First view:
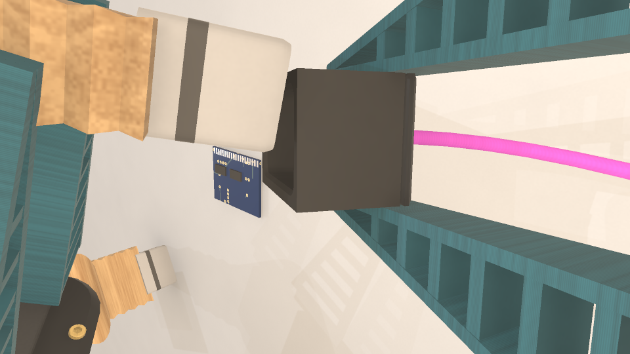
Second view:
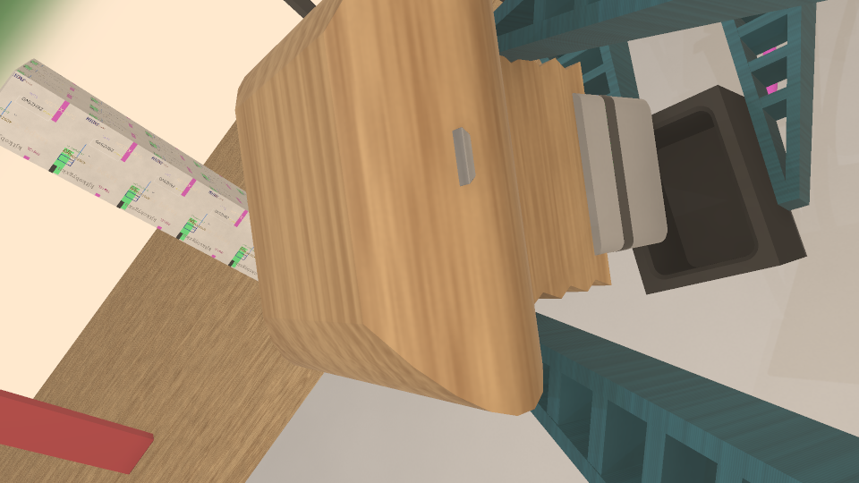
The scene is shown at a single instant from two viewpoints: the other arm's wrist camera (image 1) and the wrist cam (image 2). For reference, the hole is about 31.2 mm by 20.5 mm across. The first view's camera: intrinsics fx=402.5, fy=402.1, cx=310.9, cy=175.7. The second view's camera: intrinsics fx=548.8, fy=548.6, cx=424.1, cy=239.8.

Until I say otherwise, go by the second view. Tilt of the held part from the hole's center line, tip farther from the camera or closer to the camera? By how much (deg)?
7.6° closer
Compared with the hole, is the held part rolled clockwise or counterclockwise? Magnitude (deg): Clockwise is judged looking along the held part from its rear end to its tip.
10.4° clockwise
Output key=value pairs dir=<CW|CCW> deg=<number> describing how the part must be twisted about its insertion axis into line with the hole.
dir=CCW deg=10.4
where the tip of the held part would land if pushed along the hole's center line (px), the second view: [625, 177]
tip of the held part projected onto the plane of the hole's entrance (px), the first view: [283, 90]
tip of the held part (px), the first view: [270, 89]
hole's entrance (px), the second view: [680, 195]
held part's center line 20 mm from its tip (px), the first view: [167, 71]
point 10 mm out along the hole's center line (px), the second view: [661, 195]
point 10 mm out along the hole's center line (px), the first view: [232, 137]
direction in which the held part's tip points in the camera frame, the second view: [0.79, -0.11, 0.60]
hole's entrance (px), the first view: [276, 137]
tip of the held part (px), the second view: [619, 177]
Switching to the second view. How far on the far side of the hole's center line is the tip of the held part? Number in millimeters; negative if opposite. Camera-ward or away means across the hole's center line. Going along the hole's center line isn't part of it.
12.4
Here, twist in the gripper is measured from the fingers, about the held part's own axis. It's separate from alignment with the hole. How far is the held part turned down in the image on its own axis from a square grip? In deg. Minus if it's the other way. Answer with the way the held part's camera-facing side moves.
-13.0
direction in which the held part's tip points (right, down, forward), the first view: [0.95, 0.11, 0.29]
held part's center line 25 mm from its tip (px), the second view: [545, 182]
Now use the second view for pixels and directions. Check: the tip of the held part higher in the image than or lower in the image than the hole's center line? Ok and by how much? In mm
3.3 mm higher
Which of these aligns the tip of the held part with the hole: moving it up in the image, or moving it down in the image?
down
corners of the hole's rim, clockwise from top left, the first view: [263, 94], [292, 87], [292, 193], [264, 172]
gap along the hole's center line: 2.8 mm
